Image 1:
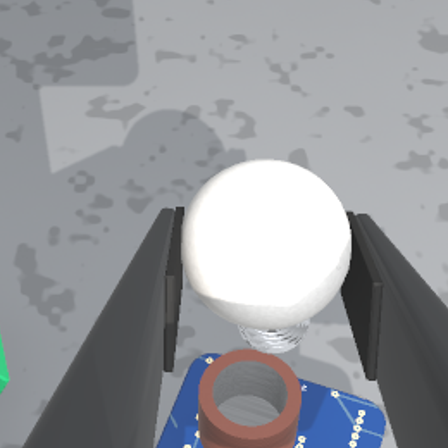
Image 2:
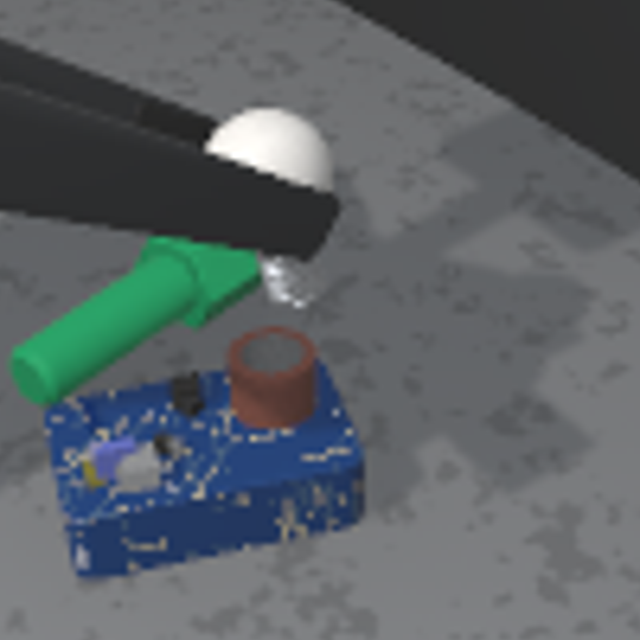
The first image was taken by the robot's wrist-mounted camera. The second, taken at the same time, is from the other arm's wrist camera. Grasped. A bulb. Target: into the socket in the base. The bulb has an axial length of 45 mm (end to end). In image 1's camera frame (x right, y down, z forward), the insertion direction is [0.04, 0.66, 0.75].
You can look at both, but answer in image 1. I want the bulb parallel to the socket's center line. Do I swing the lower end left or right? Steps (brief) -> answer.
Lower end at (273, 322)
30 mm back along its center line: (265, 247)
If it were straight, that would be at (283, 224)
The difference has a component of 16.4 px left
At about 5.91 px/mm, that's 16.4 / 5.91 = 2.8 mm
Its rear end leans asin(2.8 / 30) = 5° that way, so its lower end points right
=> left
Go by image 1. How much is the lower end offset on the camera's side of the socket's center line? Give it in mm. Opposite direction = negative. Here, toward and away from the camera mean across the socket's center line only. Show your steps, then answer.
Image 1: lower end at (273, 322), socket at (250, 392)
Image 2: lower end at (296, 290), socket at (271, 353)
Let g be the gap along the axis, d the offset away from image 1's camera, and s the offset to the right in image 1
s ≈ 3.3 mm
In image 1 it looks 13.7 mm out along the axis: 0.51 g + 0.86 d - 0.01 s = 13.7
In image 2 it looks 14.1 mm out along the axis: 0.8 g + 0.25 d - 0.55 s = 14.1
Solving: g = 18.3 mm, d = 5.1 mm
=> -5.1
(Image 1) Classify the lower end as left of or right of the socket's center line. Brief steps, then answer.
Lower end at (273, 322), socket at (250, 392)
Gap along the axis ≈ 18.3 mm
Pushed straight in, it lands at (268, 372)
Its miss has a component of 16.3 px right
Scale that way ≈ 4.91 px/mm
Offset = 16.3 / 4.91 = 3.3 mm
=> right
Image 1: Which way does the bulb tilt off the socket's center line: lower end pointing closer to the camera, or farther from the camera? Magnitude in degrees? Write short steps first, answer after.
Lower end at (273, 322)
30 mm back along its center line: (265, 247)
If it were straight, that would be at (283, 224)
The difference has a component of 23.0 px closer to the camera
At about 4.54 px/mm, that's 23.0 / 4.54 = 5.1 mm
Its rear end leans asin(5.1 / 30) = 10° that way, so its lower end points farther from the camera
=> 10 degrees farther
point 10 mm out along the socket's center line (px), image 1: (252, 366)
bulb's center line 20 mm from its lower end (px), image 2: (277, 217)
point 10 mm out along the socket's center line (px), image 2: (270, 319)
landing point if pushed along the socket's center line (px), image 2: (297, 354)
